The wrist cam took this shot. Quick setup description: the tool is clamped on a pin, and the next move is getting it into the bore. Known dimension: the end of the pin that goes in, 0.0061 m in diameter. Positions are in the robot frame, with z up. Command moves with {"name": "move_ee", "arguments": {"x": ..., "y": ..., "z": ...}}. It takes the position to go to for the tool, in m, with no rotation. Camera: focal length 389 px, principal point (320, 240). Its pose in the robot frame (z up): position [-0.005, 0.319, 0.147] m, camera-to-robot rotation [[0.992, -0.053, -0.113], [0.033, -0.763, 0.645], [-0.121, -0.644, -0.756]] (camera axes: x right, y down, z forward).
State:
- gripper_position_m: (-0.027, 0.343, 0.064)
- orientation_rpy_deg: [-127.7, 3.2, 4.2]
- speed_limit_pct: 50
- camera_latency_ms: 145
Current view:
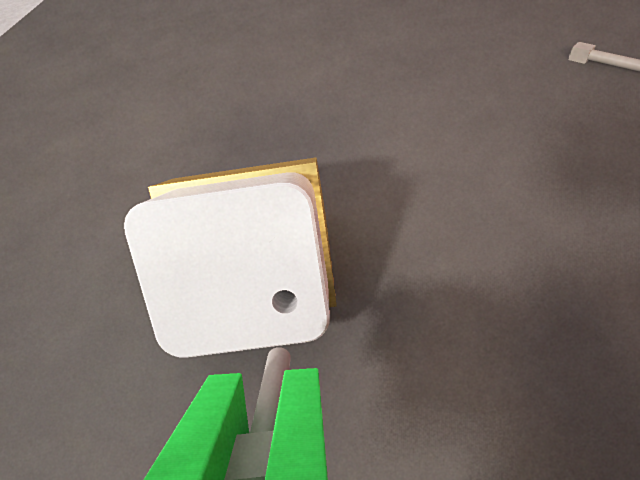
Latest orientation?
[-127.7, 3.2, 4.2]

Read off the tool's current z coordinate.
0.064 m

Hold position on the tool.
{"name": "move_ee", "arguments": {"x": -0.027, "y": 0.343, "z": 0.064}}
